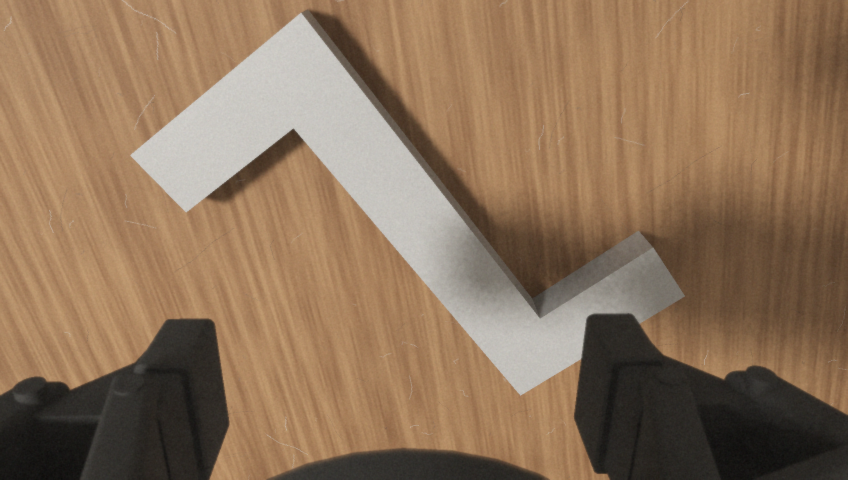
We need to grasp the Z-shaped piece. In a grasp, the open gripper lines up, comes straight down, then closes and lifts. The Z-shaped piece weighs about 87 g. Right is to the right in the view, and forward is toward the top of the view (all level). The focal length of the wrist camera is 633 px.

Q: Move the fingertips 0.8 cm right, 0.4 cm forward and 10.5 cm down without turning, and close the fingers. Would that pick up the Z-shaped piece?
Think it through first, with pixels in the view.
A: Open fingertips: (321, 183) and (525, 182)
Their height above the table: 0.7 cm
Way in: clear.
The fingers overlap it by 0.8 cm from their tips.
Width at the pads: 4.5 cm
Once gripped, the pads press on it head-on.
Weight: about 87 g
Center of mass: (424, 222), 1.8 cm horizontally from the middle of where it's gripped
The pads can hold that.
Answer: Yes.

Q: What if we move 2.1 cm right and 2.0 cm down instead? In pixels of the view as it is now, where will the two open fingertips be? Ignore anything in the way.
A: (336, 319) and (644, 315)

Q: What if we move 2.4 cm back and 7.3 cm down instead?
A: (291, 298) and (512, 295)
